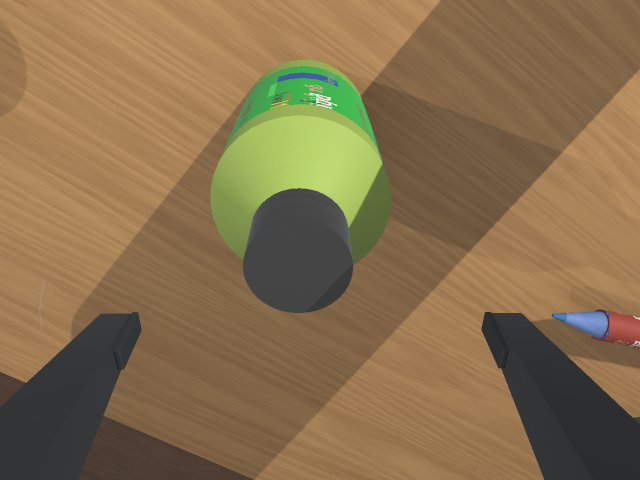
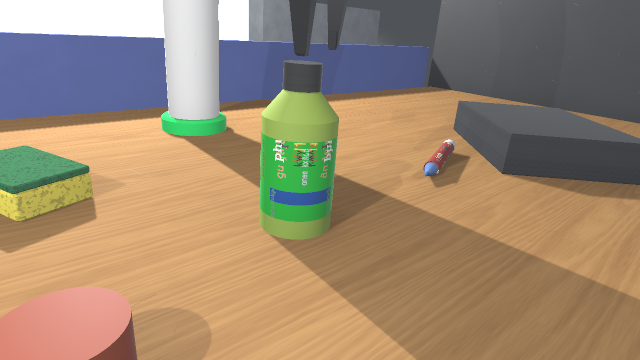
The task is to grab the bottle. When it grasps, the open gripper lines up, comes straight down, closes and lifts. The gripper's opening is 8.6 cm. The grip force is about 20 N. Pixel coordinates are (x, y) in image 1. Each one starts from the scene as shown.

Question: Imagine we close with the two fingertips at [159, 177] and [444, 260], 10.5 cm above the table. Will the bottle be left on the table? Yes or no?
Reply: No

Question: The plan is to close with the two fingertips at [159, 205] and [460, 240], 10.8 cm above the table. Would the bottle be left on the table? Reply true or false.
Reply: false

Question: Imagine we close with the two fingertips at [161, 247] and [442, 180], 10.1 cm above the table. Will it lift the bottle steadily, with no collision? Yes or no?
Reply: Yes

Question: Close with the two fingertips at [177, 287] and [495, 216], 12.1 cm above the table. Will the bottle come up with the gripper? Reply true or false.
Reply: true
